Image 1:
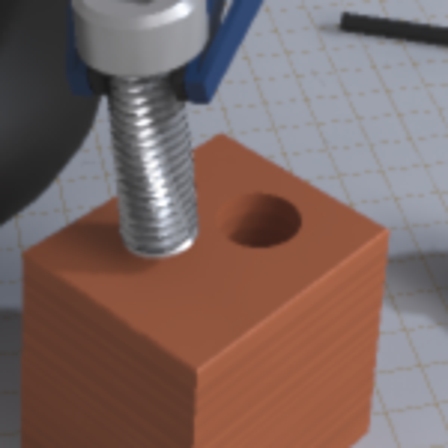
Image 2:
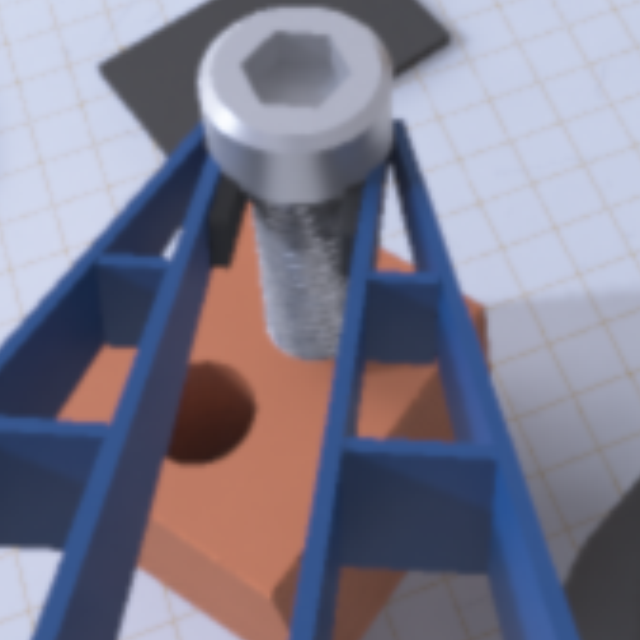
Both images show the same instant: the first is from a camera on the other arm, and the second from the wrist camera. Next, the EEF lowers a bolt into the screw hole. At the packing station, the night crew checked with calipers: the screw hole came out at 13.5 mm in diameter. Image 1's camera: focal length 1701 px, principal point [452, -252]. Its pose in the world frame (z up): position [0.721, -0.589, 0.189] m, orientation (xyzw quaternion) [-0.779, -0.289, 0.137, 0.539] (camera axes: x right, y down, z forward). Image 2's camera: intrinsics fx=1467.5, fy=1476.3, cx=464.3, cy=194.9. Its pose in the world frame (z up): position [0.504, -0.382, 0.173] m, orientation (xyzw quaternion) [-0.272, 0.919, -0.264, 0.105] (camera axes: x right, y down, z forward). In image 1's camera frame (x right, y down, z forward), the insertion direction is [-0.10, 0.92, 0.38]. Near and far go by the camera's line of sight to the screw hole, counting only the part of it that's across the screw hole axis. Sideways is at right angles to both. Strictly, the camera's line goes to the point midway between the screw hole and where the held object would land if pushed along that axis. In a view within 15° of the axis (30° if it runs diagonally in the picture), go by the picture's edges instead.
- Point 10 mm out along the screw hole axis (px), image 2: [182, 375]
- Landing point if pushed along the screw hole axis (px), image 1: [159, 250]
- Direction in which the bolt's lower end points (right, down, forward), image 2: [-0.04, 0.60, 0.80]
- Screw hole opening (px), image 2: [200, 412]
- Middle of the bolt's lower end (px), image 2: [316, 321]
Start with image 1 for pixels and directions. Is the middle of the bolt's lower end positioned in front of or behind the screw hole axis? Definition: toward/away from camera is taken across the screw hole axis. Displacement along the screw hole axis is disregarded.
In front
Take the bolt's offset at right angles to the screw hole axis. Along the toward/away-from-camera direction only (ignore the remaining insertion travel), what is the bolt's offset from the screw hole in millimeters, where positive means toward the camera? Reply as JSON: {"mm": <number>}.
{"mm": 7.8}
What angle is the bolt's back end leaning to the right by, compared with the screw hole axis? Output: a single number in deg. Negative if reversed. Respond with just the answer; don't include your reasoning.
-6
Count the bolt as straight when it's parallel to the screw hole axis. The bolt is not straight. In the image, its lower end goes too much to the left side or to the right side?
right
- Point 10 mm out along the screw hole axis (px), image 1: [262, 167]
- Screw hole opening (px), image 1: [259, 220]
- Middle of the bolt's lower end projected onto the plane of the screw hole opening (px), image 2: [320, 334]
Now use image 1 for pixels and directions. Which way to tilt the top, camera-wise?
Away from the camera.
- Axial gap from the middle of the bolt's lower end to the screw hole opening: 3.3 mm
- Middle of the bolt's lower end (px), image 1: [160, 233]
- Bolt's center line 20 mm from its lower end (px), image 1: [150, 128]
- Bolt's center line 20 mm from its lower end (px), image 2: [308, 224]
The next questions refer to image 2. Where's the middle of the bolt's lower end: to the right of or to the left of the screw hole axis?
Right
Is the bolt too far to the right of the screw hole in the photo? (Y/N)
Y
